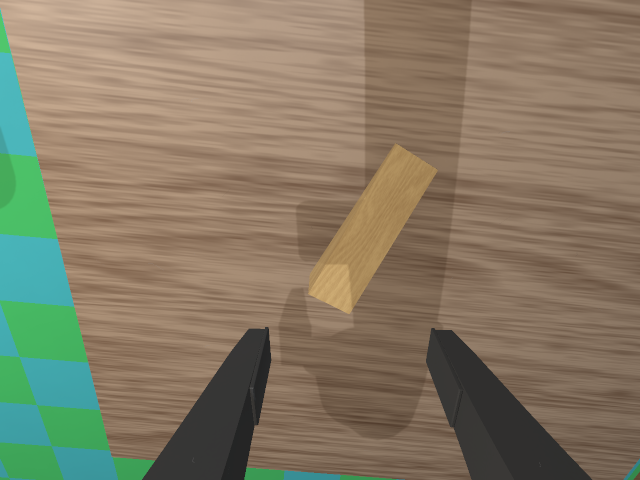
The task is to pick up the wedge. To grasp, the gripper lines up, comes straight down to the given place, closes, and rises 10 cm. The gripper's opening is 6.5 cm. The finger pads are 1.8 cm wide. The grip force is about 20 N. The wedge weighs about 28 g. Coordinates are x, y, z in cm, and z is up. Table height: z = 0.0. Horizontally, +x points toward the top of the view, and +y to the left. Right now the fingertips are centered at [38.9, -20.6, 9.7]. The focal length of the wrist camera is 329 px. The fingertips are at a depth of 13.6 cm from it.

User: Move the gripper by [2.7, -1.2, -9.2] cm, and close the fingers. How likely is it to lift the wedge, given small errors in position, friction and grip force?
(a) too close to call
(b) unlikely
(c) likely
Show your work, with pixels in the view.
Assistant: Open fingertips: [309, 210] and [412, 210]
Their height above the table: 0.5 cm
Way in: a finger hits the wedge at [414, 208].
Answer: b
